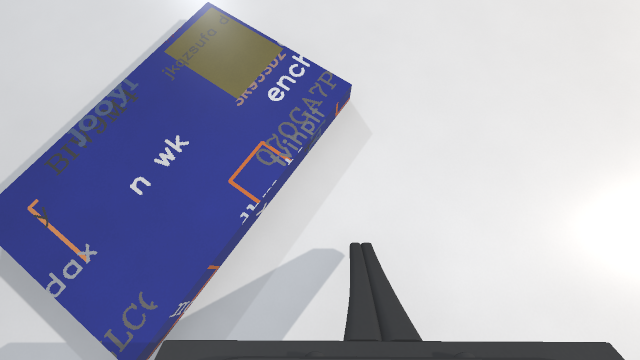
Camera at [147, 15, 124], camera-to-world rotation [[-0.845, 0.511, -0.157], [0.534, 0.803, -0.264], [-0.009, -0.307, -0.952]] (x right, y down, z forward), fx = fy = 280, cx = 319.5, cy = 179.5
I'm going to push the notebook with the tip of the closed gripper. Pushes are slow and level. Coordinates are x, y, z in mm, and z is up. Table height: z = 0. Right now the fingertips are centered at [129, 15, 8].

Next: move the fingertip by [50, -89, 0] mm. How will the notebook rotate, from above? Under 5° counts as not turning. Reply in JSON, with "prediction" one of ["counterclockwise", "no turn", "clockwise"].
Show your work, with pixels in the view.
The push goes from [360, 246] to [161, 139].
In the view, it goes mostly left.
The center of mass is at [183, 152].
The push's line passes through the center of mass.
Pushing left, through the center of mass, slides it with almost no turn.
Answer: {"prediction": "no turn"}

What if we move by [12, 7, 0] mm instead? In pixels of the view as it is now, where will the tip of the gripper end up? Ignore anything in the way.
[345, 277]

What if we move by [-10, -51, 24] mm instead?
[312, 111]

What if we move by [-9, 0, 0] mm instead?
[378, 234]
